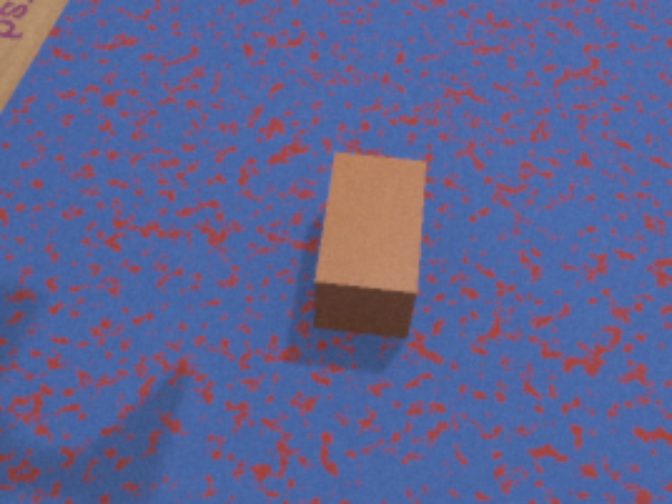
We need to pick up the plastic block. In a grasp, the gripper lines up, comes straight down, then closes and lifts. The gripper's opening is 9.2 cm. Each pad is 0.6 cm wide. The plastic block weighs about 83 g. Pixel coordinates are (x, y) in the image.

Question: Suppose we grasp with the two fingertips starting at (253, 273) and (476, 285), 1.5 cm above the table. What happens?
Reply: It's held firmly, and lifts cleanly.
